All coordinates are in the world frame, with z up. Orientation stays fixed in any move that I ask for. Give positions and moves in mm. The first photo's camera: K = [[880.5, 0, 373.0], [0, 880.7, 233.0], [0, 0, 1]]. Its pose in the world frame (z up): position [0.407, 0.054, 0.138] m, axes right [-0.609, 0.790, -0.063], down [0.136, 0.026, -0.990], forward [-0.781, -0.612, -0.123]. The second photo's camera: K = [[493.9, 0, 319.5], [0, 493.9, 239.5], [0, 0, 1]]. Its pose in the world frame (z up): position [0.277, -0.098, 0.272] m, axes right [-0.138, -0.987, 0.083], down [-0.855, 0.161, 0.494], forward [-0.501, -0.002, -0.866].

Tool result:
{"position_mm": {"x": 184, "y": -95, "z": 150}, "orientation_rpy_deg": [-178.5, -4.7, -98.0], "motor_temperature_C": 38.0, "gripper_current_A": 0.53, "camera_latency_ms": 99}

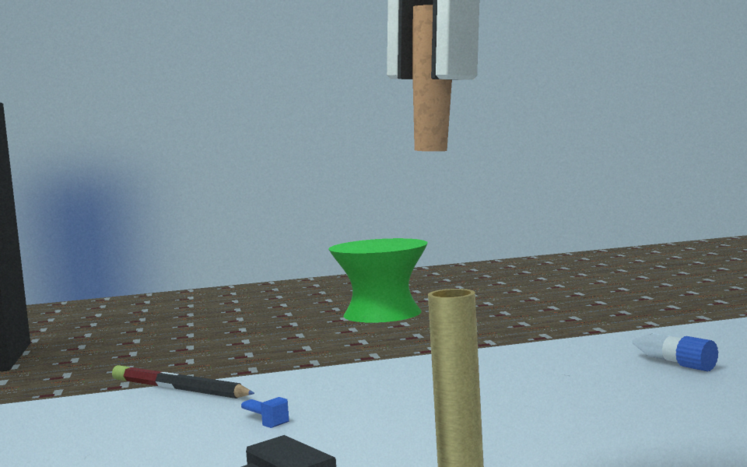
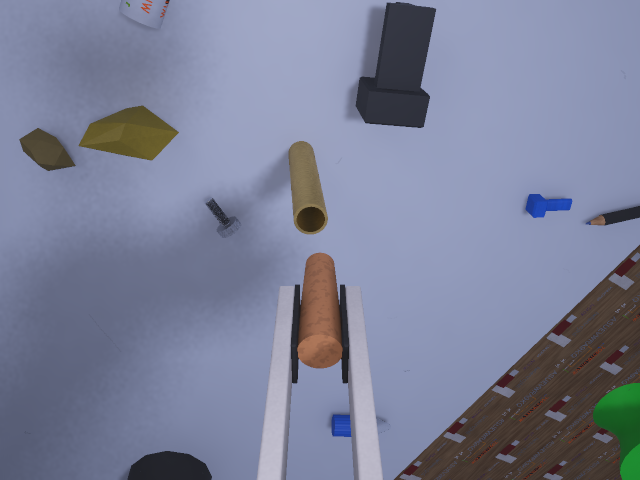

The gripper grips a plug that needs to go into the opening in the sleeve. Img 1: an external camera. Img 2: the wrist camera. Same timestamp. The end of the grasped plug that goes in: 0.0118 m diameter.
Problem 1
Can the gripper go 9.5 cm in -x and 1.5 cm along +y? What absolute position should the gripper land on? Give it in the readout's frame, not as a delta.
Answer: {"x": 89, "y": -80, "z": 150}
